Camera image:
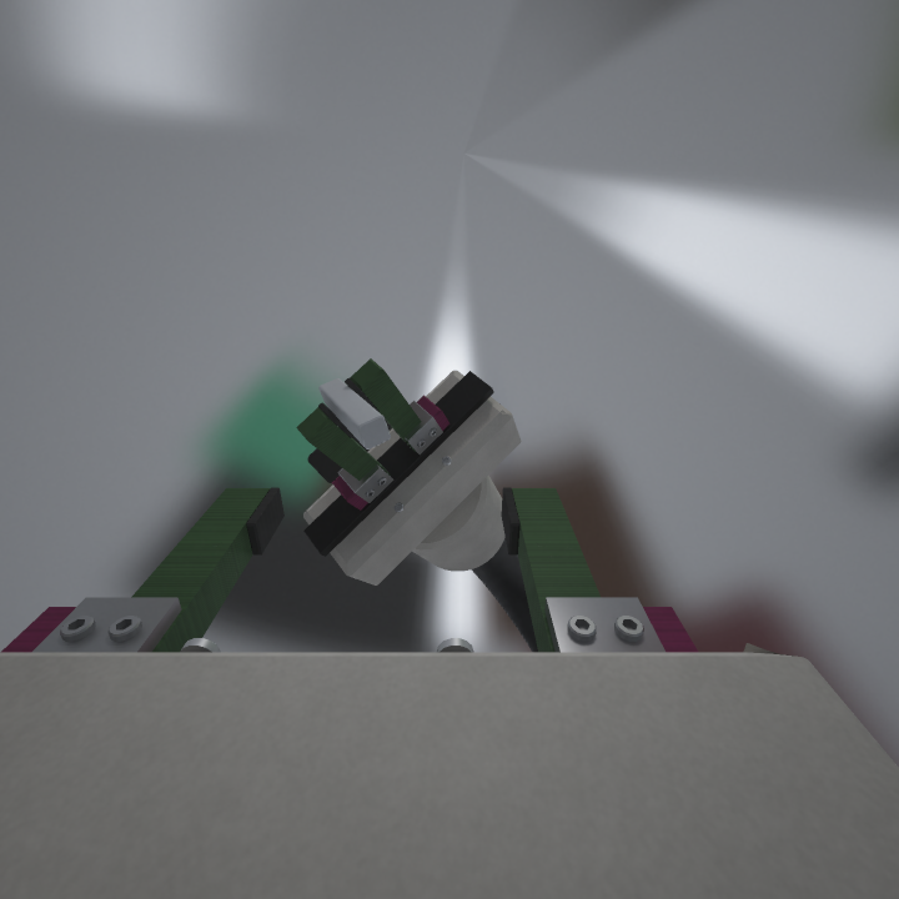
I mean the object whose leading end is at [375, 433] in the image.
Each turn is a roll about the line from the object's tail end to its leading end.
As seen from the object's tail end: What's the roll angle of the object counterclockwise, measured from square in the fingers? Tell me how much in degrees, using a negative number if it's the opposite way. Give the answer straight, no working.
+21
